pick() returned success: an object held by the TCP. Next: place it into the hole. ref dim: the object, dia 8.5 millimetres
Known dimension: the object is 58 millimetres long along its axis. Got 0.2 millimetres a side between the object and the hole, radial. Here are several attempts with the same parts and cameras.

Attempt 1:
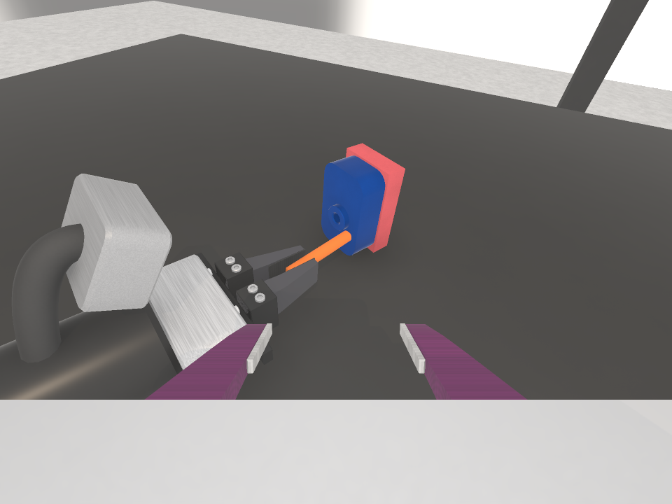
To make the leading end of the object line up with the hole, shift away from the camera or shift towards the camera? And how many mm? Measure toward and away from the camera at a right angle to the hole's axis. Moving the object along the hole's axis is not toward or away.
away, 17.7 mm
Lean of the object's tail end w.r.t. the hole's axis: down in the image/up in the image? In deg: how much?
down, 6 degrees
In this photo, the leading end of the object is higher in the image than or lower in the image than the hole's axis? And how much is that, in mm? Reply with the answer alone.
lower, 15.6 mm
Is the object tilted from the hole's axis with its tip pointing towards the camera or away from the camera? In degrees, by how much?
away, 5 degrees
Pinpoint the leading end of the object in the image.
[348, 235]

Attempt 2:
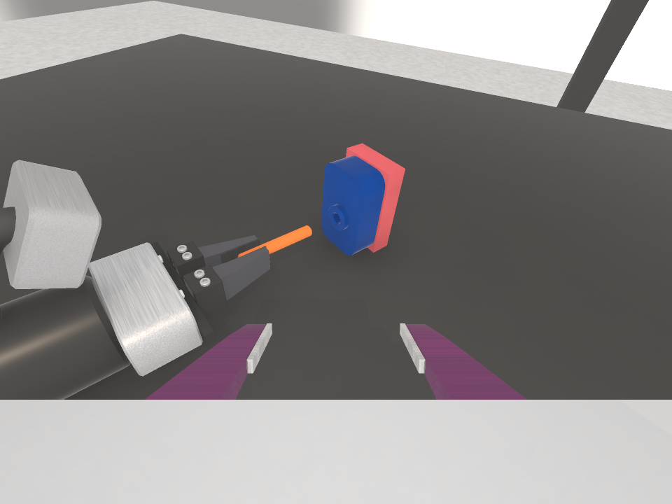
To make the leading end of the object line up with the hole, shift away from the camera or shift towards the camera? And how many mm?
0.0 mm
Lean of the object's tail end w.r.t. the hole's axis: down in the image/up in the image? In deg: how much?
0 degrees
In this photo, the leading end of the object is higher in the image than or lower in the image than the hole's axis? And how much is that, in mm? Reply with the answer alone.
0.0 mm
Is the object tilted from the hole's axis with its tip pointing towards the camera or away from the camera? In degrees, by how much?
0 degrees
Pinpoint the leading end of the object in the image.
[309, 230]

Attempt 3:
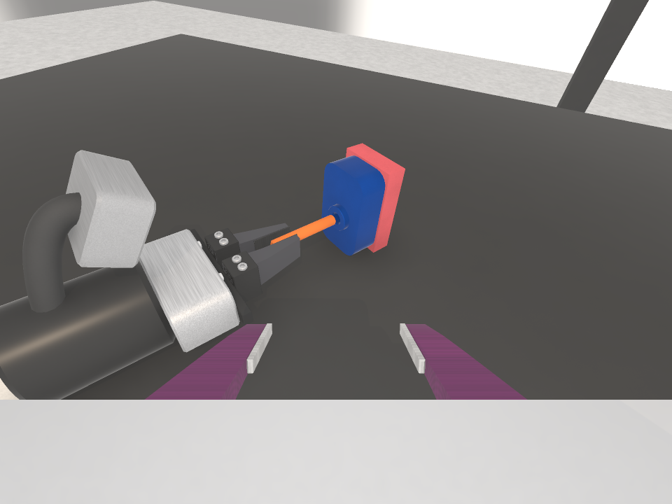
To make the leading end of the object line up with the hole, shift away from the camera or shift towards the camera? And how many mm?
towards, 2.4 mm
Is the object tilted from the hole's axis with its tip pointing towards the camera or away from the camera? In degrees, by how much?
away, 5 degrees
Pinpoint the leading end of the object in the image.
[332, 219]
